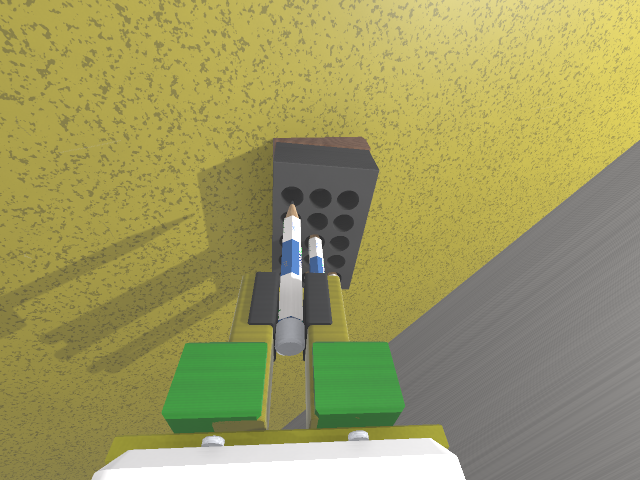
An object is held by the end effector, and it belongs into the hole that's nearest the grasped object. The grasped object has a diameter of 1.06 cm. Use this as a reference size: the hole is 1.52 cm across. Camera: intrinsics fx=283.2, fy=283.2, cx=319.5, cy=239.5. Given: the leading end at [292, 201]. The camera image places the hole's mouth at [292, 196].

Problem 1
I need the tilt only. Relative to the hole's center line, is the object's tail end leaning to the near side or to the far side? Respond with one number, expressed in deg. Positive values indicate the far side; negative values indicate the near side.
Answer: 0

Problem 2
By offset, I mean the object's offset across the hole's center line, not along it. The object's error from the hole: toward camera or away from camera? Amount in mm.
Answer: Toward camera, 1.9 mm.

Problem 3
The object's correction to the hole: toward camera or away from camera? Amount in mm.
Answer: Away from camera, 1.9 mm.
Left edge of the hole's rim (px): [280, 196]
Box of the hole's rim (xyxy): [280, 186, 303, 206]
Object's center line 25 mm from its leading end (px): [291, 224]
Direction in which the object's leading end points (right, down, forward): [-0.07, -0.62, 0.78]
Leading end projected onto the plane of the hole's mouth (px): [292, 194]
